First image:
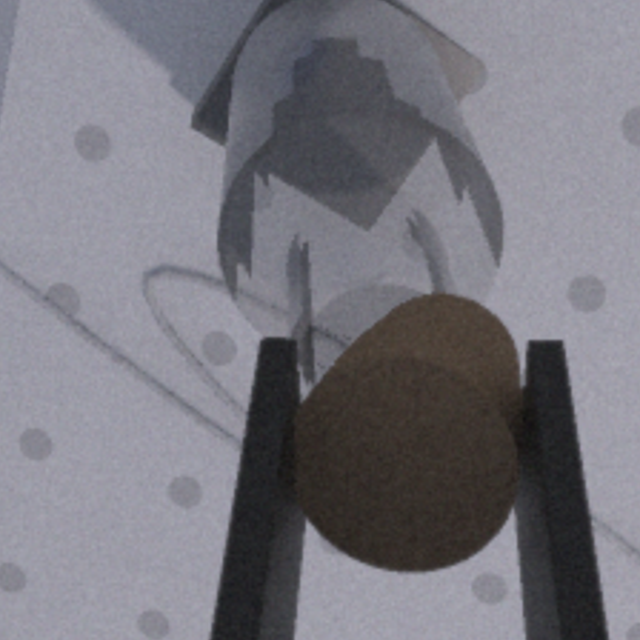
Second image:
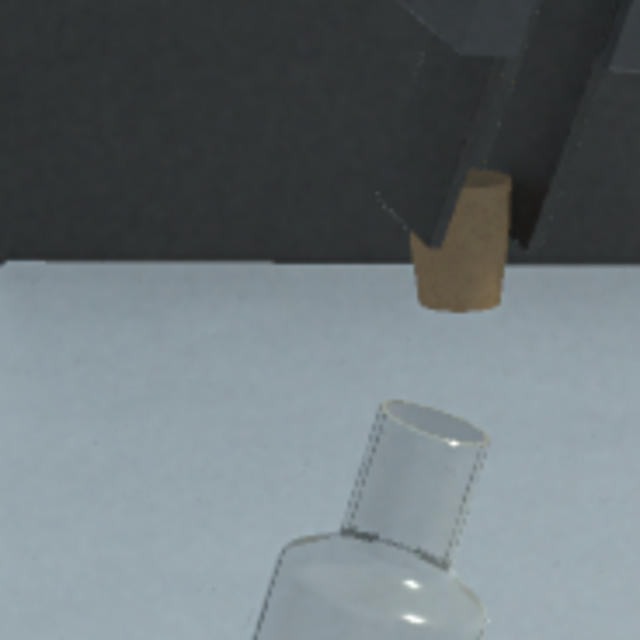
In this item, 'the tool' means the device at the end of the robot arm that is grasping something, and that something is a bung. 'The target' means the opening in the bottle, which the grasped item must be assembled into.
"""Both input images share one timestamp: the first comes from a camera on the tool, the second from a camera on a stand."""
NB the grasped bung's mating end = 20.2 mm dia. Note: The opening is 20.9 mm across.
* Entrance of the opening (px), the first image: (380, 356)
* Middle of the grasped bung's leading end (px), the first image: (443, 366)
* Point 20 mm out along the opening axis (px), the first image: (394, 440)
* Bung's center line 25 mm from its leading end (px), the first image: (402, 463)
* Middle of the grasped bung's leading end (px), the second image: (459, 302)
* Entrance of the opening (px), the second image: (435, 422)
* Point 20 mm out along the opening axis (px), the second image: (465, 328)
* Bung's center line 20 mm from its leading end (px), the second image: (459, 206)
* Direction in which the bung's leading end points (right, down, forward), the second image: [0.01, 1.00, 0.07]
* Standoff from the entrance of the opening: 22.4 mm
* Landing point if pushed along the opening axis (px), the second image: (426, 405)
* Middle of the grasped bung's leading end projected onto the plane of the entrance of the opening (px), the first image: (421, 279)

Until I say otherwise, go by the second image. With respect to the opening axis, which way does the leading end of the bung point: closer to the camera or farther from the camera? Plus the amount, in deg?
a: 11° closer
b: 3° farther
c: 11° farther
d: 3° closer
b

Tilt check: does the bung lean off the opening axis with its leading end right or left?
Right

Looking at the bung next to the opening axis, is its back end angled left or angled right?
Left

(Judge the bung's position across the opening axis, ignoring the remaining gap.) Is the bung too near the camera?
No

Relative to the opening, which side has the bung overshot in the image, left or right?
Left

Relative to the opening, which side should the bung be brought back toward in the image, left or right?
Right

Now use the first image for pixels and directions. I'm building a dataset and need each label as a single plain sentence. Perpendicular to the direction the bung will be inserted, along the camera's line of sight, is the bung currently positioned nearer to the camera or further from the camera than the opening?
It is positioned nearer to the camera.
